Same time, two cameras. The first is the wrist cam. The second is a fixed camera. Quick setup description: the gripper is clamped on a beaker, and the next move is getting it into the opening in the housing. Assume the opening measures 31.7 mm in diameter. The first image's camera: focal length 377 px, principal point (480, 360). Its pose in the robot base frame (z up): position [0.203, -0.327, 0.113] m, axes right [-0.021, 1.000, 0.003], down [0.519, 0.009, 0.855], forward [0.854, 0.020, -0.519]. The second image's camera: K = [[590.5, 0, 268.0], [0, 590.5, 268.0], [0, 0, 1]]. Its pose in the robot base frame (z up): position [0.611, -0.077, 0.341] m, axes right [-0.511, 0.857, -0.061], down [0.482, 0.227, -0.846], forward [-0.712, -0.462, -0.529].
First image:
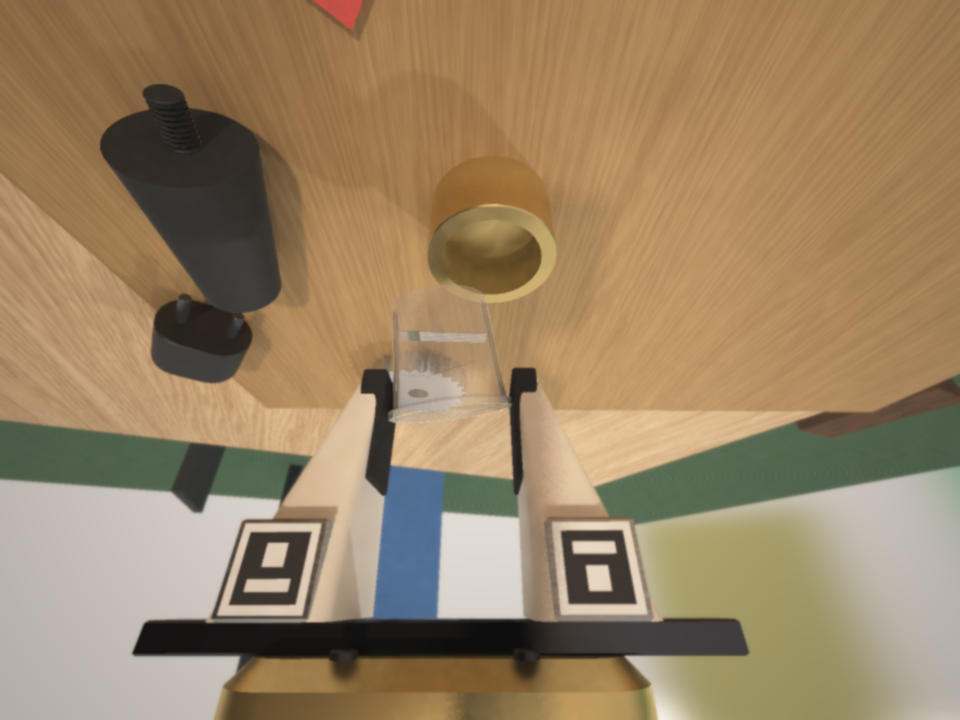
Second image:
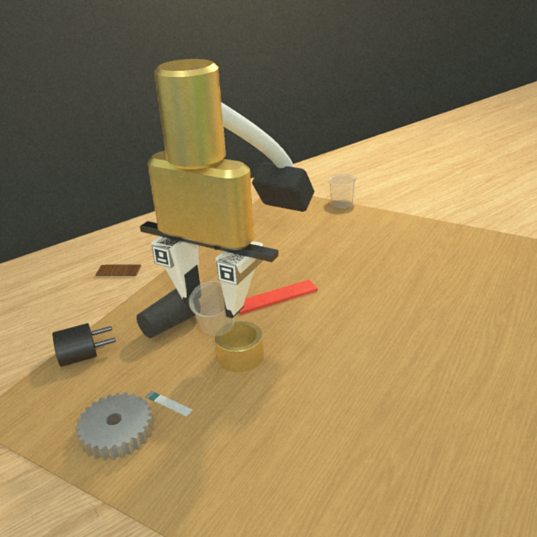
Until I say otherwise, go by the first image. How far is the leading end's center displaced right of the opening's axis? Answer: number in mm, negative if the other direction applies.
-16.1
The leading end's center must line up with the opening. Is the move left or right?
Right
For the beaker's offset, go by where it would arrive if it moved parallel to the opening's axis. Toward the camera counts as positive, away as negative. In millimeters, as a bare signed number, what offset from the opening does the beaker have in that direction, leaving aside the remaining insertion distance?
-6.2
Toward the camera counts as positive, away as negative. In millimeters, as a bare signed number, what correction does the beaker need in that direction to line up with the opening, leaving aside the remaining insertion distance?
6.2
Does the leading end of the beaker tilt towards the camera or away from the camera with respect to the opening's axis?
Towards
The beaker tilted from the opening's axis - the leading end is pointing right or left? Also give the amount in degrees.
8.1° left
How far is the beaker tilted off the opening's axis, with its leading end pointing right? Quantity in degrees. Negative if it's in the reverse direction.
-8.1
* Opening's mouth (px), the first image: (491, 261)
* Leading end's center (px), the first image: (439, 305)
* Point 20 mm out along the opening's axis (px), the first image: (492, 310)
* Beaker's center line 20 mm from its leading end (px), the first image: (446, 366)
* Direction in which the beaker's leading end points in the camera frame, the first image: [-0.13, -0.96, 0.23]
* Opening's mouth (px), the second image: (238, 335)
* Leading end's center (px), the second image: (217, 321)
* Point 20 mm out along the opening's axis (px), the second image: (236, 316)
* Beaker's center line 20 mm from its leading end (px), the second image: (213, 308)
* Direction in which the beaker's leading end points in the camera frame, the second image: [0.10, 0.62, 0.78]
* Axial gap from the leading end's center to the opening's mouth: 13.2 mm
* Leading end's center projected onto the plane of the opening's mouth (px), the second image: (219, 334)
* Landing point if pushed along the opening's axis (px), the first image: (441, 273)
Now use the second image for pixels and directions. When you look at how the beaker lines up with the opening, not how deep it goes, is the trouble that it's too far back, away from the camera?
Yes
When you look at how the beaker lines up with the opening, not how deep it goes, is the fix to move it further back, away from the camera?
No
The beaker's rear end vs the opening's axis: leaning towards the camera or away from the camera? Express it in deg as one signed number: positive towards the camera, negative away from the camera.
18.6
